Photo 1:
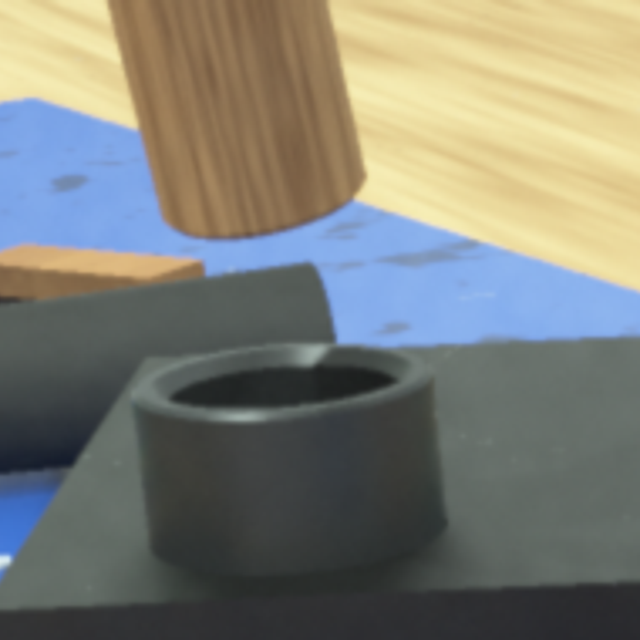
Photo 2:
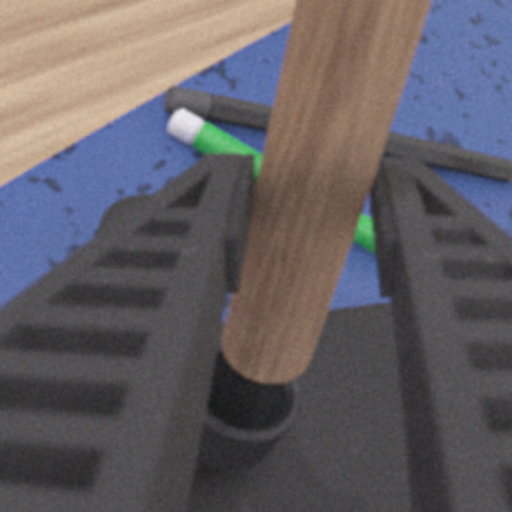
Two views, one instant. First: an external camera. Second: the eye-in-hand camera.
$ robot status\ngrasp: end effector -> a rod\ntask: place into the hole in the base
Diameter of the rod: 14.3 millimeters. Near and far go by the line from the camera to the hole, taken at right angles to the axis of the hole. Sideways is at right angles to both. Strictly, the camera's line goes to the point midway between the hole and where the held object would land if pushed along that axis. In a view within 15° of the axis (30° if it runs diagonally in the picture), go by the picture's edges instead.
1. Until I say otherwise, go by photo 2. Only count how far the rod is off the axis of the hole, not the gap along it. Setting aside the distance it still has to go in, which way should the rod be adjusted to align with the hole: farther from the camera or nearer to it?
Farther
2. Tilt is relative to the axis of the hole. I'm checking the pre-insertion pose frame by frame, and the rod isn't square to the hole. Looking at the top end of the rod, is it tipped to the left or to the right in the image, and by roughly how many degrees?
To the left, about 10°
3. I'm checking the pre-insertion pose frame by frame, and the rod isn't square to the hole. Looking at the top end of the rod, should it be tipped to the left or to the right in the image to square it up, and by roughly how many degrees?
To the right, about 10°
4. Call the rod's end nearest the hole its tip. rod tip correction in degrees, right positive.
-10
